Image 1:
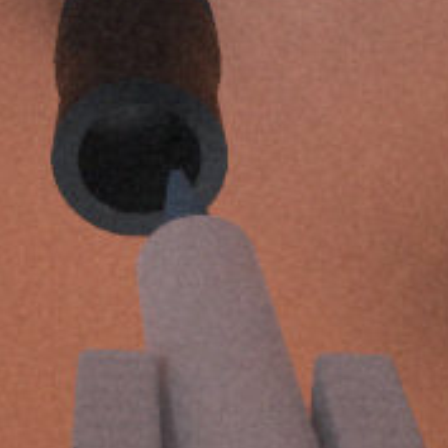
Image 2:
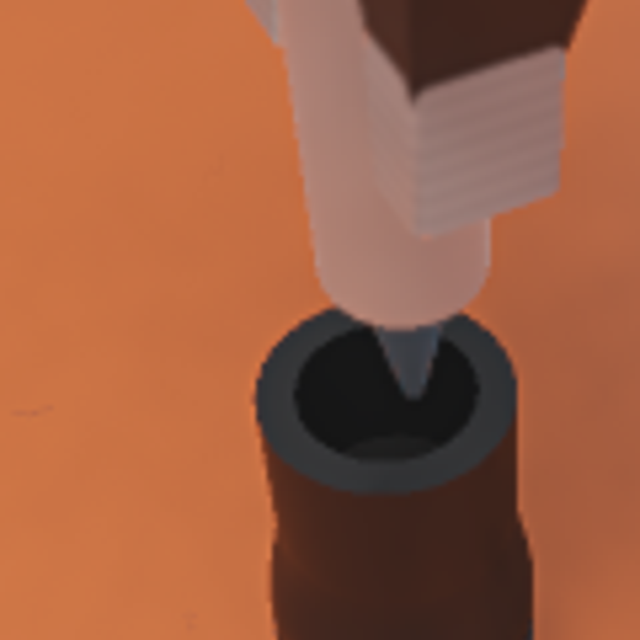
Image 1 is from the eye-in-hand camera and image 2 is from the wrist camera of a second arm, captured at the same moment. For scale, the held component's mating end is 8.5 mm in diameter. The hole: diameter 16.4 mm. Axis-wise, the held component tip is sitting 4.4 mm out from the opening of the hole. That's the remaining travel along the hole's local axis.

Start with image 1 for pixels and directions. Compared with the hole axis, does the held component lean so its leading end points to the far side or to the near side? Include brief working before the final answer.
Leading end at (176, 175)
30 mm back along its center line: (217, 358)
If it were straight, that would be at (192, 346)
The difference has a component of 13.2 px to the far side
At about 8.76 px/mm, that's 13.2 / 8.76 = 1.5 mm
Its tail end leans asin(1.5 / 30) = 3° that way, so its leading end points to the near side
=> near side
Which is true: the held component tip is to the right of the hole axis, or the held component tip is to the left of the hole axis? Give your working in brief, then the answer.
Leading end at (176, 175), hole at (139, 160)
Gap along the axis ≈ 4.4 mm
Pushed straight in, it lands at (174, 156)
Its miss has a component of 35.1 px right
Scale that way ≈ 7.6 px/mm
Offset = 35.1 / 7.6 = 4.6 mm
=> right
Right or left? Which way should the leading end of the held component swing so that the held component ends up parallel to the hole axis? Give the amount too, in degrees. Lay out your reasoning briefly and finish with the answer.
Leading end at (176, 175)
30 mm back along its center line: (217, 358)
If it were straight, that would be at (192, 346)
The difference has a component of 24.6 px right
At about 10.51 px/mm, that's 24.6 / 10.51 = 2.3 mm
Its tail end leans asin(2.3 / 30) = 4° that way, so its leading end points left
=> 4° right
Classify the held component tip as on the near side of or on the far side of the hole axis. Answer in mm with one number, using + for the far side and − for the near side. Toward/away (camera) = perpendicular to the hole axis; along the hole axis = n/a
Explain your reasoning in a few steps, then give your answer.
Image 1: leading end at (176, 175), hole at (139, 160)
Image 2: leading end at (413, 390), hole at (386, 390)
Let g be the gap along the axis, d the offset away from image 1's camera, and s the offset to the right in image 1
s ≈ 4.6 mm
In image 1 it looks 1.9 mm out along the axis: 0.51 g + 0.86 d - 0.03 s = 1.9
In image 2 it looks -0.1 mm out along the axis: 0.66 g - 0.33 d - 0.67 s = -0.1
Solving: g = 4.4 mm, d = -0.2 mm
=> -0.2
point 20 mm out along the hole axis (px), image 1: (141, 255)
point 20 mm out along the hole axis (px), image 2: (372, 224)
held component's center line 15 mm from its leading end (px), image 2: (404, 277)
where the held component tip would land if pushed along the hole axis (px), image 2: (415, 423)
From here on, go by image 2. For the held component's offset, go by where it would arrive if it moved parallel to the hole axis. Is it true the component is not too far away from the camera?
Yes
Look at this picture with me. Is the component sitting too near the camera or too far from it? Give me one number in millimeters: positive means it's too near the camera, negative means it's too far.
+4.0 mm
